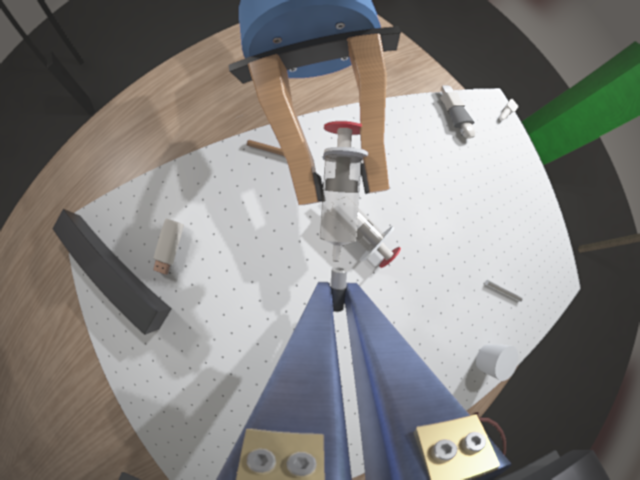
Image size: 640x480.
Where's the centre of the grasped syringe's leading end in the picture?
[335, 261]

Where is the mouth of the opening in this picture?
[339, 269]

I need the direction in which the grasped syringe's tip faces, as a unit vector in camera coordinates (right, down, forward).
[-0.07, 0.99, 0.14]

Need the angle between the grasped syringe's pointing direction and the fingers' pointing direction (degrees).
14

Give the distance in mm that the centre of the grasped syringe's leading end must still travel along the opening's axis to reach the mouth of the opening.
4.4 mm

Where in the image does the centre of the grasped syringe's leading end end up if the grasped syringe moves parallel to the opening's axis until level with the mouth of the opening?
[335, 269]

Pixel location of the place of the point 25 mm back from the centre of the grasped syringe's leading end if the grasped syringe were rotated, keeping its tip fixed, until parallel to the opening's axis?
[338, 213]

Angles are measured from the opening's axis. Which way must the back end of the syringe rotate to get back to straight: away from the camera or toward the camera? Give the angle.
Toward the camera, 5°

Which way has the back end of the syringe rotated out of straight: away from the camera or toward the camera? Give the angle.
Away from the camera, 5°

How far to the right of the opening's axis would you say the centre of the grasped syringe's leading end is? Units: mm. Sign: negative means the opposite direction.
-2.1

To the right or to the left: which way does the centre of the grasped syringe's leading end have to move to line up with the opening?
Right
